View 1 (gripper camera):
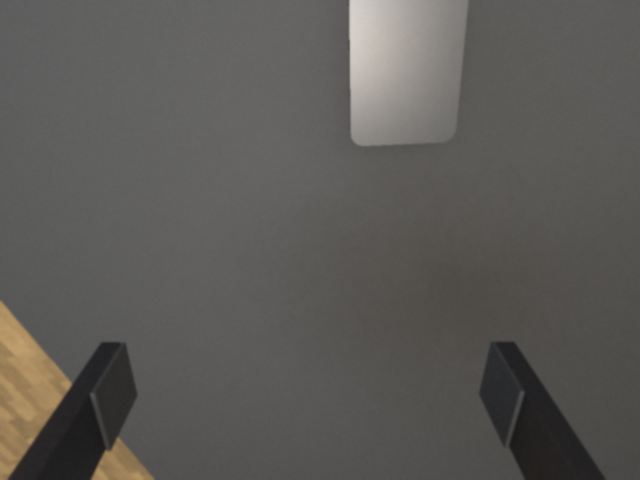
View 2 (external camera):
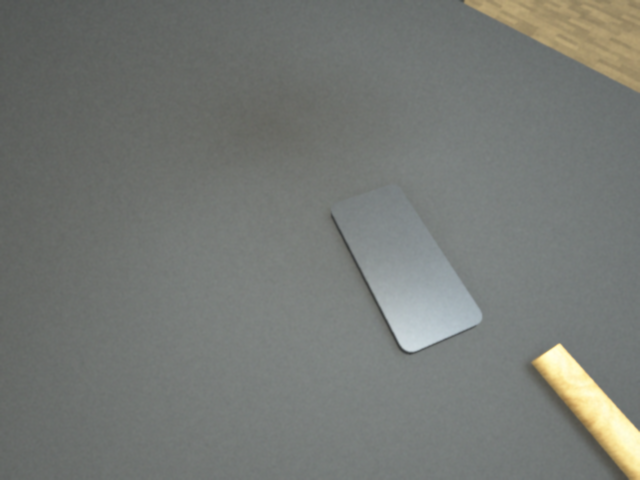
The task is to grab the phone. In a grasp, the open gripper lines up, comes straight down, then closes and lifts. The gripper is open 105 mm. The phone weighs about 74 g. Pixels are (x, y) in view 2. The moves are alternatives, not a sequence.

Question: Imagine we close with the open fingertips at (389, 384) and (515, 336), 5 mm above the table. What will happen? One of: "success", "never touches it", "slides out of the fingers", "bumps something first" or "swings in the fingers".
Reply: never touches it

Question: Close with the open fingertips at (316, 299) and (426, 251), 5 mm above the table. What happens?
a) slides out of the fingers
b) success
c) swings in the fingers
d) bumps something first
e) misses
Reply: d

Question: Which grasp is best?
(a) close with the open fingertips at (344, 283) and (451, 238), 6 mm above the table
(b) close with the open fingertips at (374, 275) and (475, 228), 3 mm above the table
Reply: (a)
